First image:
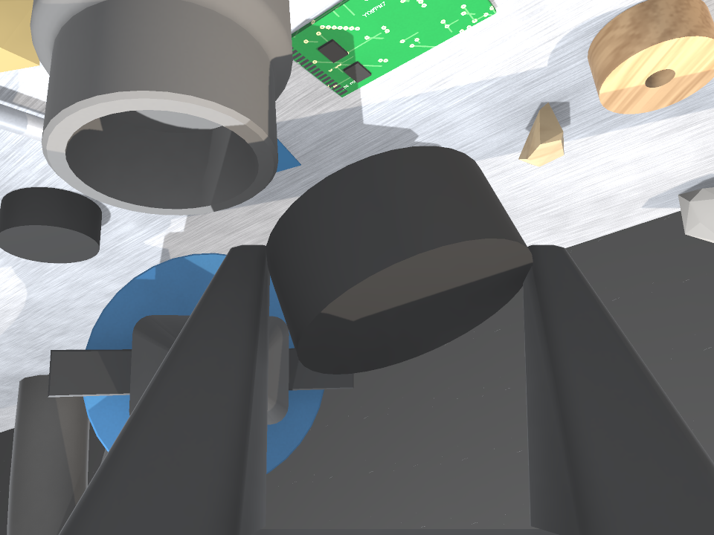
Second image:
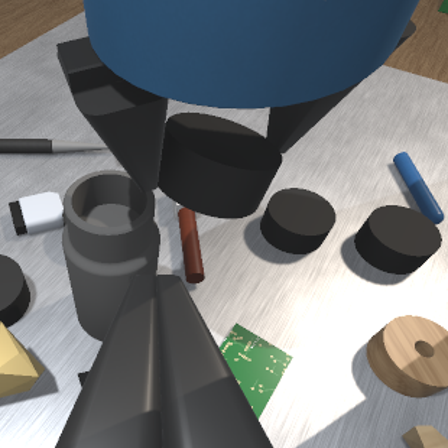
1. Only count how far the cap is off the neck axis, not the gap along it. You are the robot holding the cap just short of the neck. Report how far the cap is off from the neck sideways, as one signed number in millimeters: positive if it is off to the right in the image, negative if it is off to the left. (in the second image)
+37.8 mm

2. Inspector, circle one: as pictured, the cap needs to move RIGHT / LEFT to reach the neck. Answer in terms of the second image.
Left

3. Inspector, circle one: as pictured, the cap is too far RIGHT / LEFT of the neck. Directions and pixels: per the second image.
Right

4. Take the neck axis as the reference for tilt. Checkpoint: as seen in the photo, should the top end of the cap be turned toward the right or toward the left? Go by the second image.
left

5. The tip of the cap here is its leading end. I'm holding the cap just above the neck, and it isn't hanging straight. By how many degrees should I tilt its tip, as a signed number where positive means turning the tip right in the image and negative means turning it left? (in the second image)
11.0°

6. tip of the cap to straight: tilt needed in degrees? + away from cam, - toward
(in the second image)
+12.9°

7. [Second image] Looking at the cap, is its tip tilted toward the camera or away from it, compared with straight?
toward
